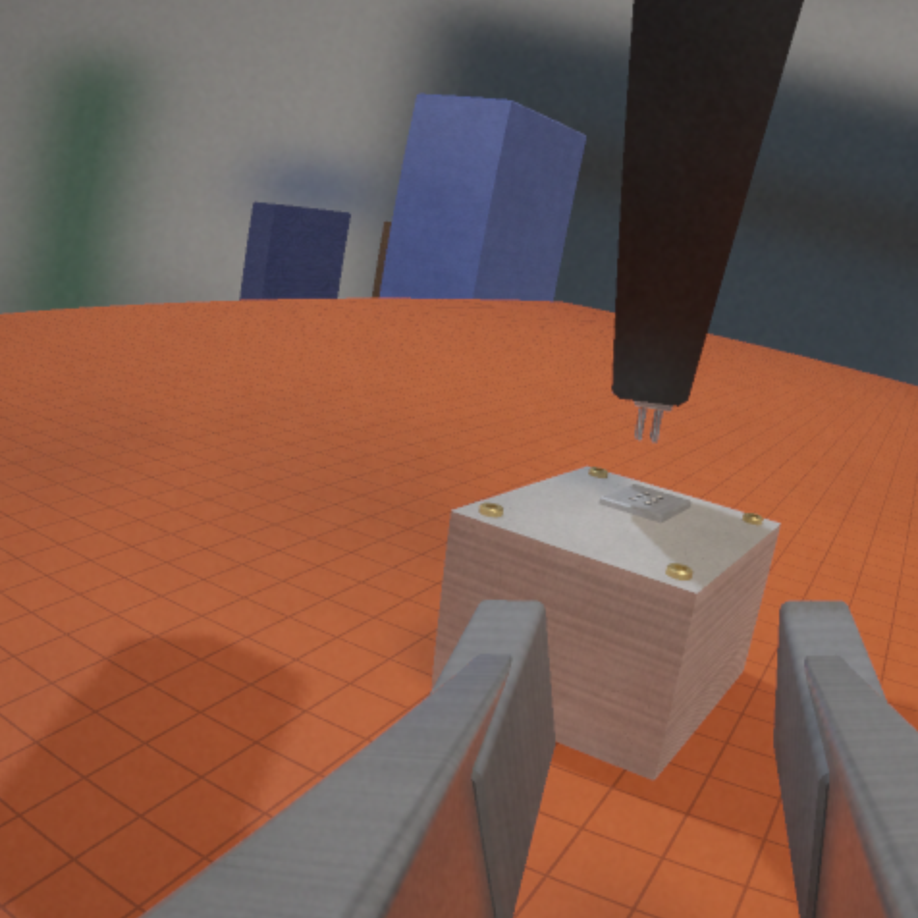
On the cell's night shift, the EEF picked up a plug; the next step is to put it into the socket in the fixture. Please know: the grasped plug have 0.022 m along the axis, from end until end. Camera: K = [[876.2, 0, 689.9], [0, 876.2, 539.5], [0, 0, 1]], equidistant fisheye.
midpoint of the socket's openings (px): (647, 498)
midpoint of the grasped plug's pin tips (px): (645, 438)
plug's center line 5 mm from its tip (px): (649, 416)
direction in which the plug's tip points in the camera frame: [-0.19, 0.95, 0.25]
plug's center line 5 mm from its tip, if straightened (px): (650, 416)
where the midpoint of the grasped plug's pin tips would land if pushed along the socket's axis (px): (635, 489)
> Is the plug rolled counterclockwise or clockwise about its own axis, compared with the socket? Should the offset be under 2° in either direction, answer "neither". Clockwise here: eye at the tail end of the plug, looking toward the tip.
counterclockwise
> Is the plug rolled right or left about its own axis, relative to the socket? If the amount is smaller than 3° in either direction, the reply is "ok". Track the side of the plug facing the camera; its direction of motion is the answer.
right
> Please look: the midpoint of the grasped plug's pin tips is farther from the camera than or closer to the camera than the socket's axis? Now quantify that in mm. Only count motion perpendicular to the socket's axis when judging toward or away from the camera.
farther, 5.1 mm
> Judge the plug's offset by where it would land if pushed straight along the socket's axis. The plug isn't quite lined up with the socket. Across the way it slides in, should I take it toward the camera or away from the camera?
toward
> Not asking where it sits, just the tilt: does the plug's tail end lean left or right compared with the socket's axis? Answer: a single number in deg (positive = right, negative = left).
-1.1
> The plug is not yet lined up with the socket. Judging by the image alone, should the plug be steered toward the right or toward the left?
Toward the right
